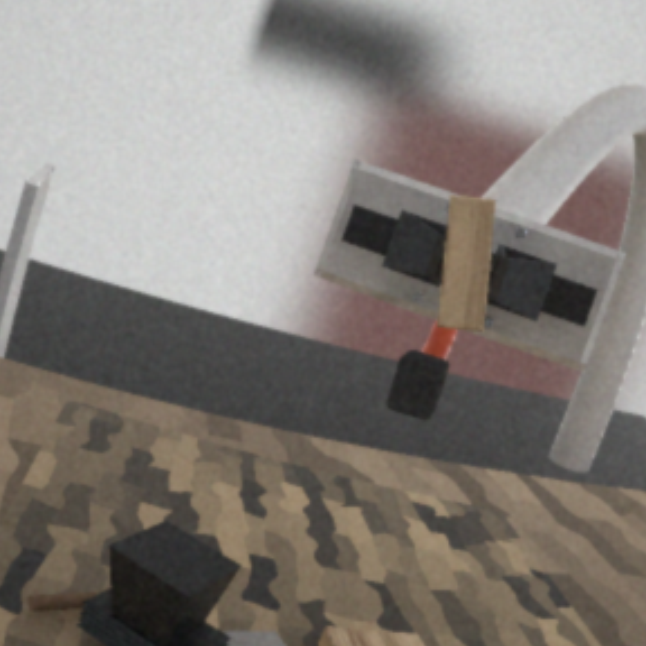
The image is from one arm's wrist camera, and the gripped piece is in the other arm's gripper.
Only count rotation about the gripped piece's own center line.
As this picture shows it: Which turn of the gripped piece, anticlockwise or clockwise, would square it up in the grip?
Clockwise
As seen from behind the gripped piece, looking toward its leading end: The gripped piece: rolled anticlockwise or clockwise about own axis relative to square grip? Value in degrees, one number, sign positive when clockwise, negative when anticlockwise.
14
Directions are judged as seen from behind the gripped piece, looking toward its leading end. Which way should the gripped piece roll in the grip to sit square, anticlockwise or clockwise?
Anticlockwise
